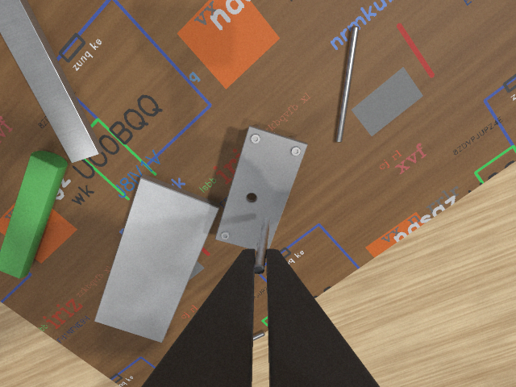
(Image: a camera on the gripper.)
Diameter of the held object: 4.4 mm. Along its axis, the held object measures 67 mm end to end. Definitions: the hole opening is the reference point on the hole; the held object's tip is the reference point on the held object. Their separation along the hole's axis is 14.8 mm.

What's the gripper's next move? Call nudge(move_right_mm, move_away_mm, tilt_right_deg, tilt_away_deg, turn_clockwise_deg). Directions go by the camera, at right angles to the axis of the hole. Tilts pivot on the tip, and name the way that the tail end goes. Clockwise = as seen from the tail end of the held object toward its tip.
nudge(-8.9, -7.8, 4, 10, 0)
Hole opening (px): (251, 198)
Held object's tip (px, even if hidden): (266, 220)
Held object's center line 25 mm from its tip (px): (264, 235)
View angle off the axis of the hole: 23°
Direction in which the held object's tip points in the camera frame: [0.06, -0.22, 0.97]
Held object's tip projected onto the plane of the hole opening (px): (266, 210)
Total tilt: 10°
